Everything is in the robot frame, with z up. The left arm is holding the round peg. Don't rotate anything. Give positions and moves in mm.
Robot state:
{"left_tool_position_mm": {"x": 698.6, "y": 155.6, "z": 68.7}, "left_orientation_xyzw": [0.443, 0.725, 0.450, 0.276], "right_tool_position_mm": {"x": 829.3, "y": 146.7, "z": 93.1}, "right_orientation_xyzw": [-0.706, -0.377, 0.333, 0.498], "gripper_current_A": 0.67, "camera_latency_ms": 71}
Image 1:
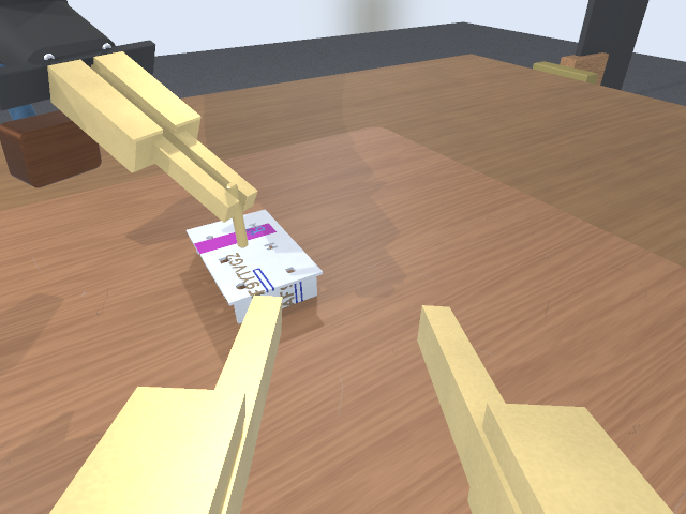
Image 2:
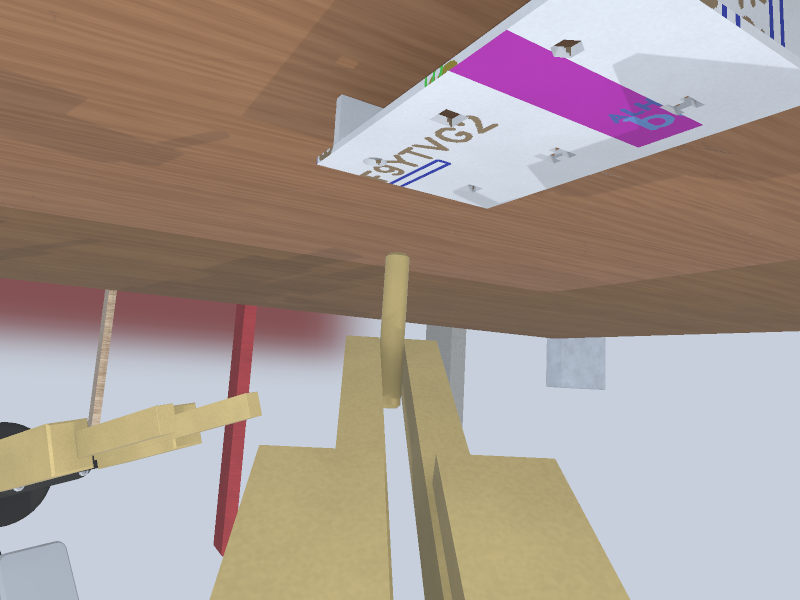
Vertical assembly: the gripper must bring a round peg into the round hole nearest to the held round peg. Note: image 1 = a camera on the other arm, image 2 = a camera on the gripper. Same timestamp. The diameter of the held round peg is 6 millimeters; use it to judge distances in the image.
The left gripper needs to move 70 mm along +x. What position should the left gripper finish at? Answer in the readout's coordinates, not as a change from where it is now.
{"x": 768.6, "y": 155.6, "z": 68.7}
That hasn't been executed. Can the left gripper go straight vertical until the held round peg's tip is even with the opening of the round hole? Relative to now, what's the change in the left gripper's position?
{"x": 0.0, "y": 0.0, "z": -23.8}
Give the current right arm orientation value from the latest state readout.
[-0.706, -0.377, 0.333, 0.498]
